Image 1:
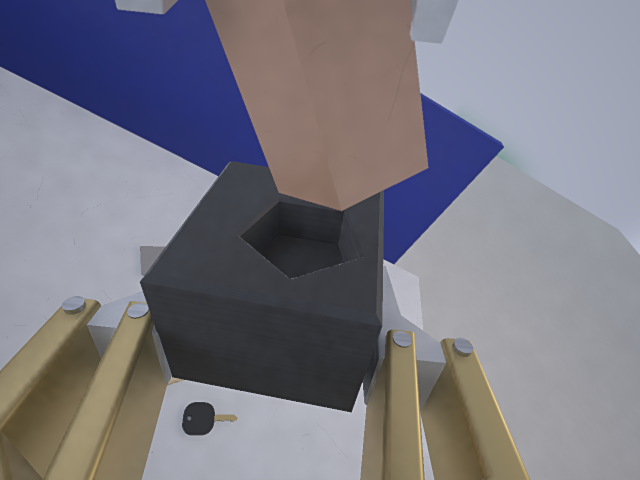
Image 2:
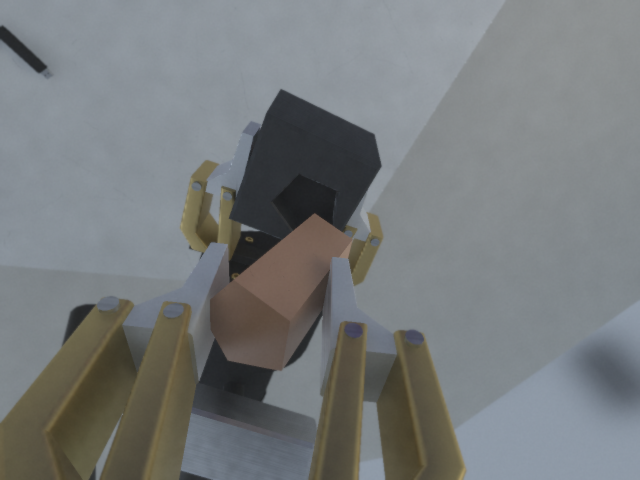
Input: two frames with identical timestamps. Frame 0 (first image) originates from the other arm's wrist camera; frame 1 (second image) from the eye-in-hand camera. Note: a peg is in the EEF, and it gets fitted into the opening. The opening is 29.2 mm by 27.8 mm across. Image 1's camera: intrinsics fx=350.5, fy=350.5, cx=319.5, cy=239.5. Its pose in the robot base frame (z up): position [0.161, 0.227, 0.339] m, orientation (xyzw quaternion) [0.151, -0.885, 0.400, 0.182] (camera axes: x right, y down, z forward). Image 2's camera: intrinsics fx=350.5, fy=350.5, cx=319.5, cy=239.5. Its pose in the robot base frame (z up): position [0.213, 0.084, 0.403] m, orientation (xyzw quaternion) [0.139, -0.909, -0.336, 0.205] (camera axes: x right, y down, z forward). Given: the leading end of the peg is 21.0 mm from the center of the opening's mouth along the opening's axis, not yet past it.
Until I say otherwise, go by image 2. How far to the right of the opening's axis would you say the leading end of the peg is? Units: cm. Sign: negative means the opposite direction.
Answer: +0.7

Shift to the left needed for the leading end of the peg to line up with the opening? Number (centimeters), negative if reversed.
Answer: +0.7

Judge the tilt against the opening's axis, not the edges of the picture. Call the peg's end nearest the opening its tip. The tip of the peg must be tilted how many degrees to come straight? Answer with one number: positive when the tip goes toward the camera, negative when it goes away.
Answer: +9°

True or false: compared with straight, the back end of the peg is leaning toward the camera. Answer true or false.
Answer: true

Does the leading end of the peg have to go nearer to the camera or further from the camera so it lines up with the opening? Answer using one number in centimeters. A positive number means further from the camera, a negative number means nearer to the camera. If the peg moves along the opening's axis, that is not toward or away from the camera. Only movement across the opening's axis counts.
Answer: -0.6

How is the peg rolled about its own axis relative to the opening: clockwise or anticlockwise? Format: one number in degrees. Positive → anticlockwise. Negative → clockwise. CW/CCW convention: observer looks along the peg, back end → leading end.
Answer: -2

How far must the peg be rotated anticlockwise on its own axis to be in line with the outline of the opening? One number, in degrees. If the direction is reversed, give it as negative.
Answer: +2
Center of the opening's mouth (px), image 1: (303, 232)
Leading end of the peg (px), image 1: (351, 169)
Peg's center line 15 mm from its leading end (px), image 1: (332, 92)
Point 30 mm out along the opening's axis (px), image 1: (314, 111)
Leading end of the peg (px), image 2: (319, 249)
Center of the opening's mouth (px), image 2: (306, 206)
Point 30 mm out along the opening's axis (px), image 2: (300, 247)
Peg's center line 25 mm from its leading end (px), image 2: (292, 278)
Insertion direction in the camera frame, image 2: [0.05, -0.58, 0.81]
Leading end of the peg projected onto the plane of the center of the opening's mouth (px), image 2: (321, 220)
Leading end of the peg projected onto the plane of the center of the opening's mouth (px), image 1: (337, 248)

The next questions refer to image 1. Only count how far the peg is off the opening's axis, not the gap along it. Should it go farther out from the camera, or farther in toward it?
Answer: Farther out from the camera, 4 mm.

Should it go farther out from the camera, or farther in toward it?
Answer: Farther out from the camera, 4 mm.

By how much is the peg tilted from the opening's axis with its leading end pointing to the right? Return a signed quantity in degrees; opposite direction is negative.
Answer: +22

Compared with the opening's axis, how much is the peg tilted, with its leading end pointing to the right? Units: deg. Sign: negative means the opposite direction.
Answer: +22
